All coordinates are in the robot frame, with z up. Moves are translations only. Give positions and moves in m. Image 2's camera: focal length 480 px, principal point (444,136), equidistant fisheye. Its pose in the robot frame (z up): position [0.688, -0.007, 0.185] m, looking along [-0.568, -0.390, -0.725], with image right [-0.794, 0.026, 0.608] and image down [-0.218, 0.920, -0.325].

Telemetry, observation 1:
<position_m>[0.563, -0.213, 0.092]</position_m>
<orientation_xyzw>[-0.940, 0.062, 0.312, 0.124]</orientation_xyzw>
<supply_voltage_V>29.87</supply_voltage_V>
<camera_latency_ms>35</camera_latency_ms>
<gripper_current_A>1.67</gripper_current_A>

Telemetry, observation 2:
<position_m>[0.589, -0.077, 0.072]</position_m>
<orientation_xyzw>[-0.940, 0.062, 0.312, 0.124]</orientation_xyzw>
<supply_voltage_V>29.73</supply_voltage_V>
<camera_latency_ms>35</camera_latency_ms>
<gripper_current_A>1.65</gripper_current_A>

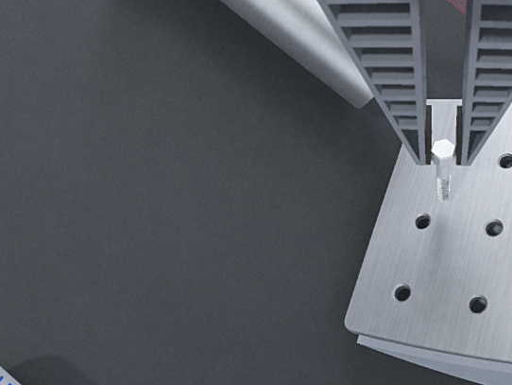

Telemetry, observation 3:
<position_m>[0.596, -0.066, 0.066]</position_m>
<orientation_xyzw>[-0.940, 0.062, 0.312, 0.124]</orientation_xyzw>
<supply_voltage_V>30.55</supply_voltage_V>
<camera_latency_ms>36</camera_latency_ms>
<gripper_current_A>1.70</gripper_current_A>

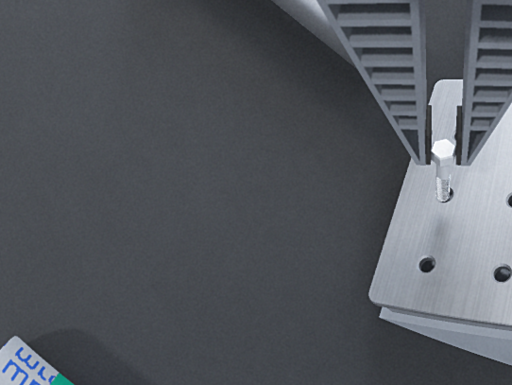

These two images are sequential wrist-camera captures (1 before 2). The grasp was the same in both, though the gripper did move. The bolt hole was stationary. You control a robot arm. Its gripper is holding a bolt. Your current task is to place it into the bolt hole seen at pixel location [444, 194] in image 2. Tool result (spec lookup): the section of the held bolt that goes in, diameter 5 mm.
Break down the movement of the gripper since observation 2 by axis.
[0.007, 0.011, -0.006]
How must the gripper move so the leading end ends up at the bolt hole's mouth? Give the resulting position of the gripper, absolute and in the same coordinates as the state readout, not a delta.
[0.590, -0.069, 0.059]
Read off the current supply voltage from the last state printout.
30.55 V
